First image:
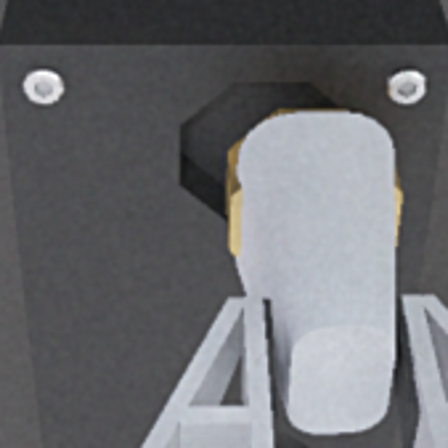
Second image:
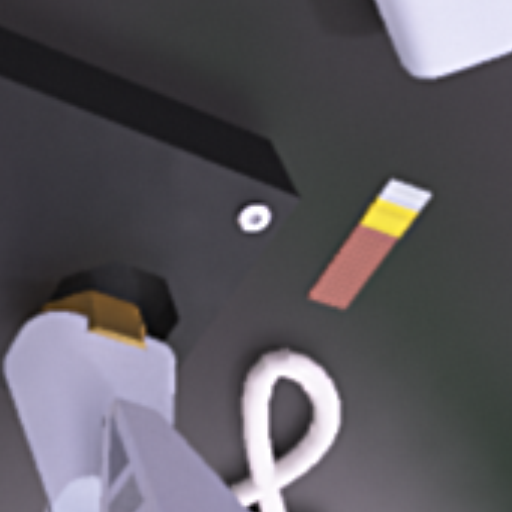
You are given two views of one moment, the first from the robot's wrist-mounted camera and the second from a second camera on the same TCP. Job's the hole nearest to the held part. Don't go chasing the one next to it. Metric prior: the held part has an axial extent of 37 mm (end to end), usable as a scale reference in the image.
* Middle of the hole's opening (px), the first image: (269, 156)
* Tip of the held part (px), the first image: (307, 172)
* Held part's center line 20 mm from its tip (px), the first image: (323, 274)
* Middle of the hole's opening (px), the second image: (109, 319)
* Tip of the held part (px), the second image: (85, 338)
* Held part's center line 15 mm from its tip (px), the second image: (94, 398)
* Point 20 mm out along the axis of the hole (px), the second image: (122, 397)
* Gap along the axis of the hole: 1 mm
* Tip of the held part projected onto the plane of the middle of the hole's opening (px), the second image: (85, 336)
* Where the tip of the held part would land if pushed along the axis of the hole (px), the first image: (306, 169)
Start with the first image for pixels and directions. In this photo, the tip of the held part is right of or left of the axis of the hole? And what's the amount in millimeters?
5 mm right
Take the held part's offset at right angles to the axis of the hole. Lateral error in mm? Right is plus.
5 mm
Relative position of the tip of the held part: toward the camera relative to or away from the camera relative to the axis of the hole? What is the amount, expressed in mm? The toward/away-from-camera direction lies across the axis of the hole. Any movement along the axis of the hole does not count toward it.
3 mm away
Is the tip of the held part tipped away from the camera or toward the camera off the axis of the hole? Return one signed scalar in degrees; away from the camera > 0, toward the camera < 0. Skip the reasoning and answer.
1
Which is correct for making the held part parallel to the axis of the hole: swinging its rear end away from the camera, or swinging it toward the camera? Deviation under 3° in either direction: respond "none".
none
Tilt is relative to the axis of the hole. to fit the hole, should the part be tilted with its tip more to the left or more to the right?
right
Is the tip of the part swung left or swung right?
It's swung left.
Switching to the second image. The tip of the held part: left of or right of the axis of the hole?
Left
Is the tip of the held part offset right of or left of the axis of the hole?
Left
